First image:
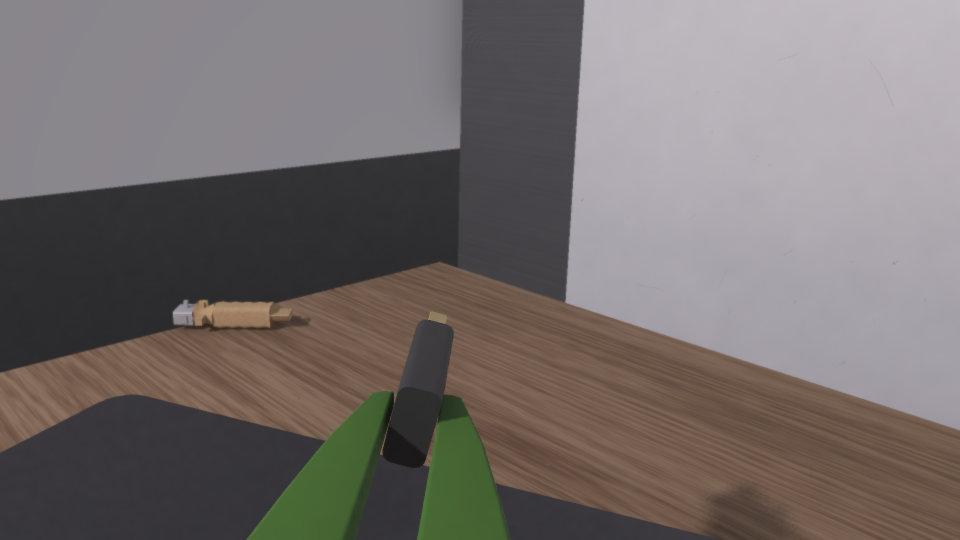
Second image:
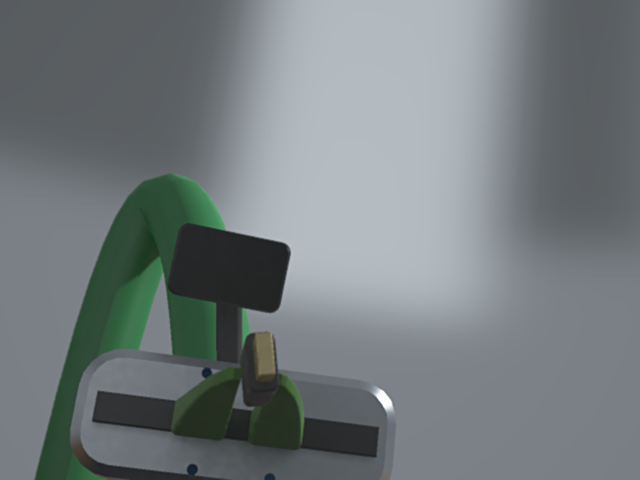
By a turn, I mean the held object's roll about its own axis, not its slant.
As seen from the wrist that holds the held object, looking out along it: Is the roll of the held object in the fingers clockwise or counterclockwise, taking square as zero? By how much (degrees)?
12 degrees clockwise
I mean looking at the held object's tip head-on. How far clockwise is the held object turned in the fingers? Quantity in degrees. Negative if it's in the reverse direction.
-12
